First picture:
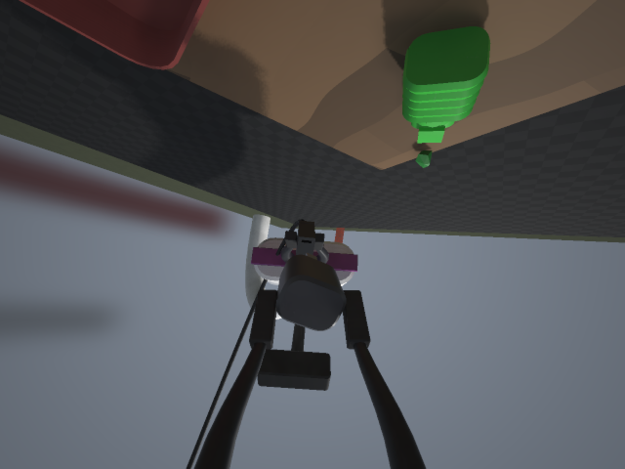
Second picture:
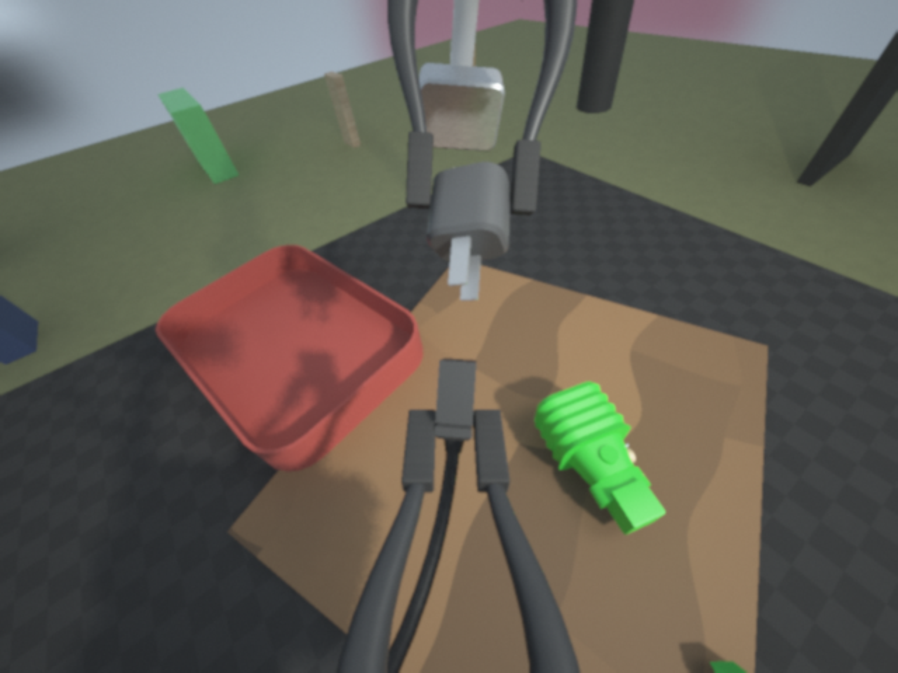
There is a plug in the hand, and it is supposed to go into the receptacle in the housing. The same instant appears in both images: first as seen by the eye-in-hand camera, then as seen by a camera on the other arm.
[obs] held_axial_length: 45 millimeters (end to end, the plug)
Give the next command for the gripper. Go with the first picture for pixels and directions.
Tilt the plug's rear end 2° left and 16° away from the camera, pivoting on its leading end. Twist it 17° counterclockwise, as seen from its rear end. Shift the plug 0.6 mm left and 4.9 mm away from the camera. Then push it straight in.
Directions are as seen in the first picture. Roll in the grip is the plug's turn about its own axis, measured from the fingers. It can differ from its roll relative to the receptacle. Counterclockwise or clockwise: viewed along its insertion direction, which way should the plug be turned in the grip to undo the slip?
It should be turned counterclockwise in the grip.
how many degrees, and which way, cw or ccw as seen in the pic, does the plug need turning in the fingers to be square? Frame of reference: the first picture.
23° ccw
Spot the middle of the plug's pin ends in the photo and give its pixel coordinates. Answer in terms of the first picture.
(306, 264)
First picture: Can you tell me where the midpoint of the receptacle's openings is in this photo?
(305, 249)
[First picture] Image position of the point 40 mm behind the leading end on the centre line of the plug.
(310, 299)
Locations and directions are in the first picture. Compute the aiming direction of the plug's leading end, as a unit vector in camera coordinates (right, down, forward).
[-0.07, -0.26, 0.96]
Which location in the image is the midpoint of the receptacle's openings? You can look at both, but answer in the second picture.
(459, 360)
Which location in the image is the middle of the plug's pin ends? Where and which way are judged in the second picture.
(463, 293)
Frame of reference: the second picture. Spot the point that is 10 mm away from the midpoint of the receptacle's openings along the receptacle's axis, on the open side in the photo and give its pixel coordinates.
(461, 329)
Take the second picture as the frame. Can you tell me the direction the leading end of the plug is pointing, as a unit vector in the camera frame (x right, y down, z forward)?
[-0.08, 0.95, -0.30]
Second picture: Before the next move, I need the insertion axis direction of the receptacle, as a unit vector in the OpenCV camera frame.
[-0.06, 1.00, -0.02]
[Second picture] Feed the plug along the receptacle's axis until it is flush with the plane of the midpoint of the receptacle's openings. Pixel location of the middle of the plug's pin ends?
(459, 359)
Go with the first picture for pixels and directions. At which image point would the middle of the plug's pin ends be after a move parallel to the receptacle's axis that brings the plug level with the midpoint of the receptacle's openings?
(306, 243)
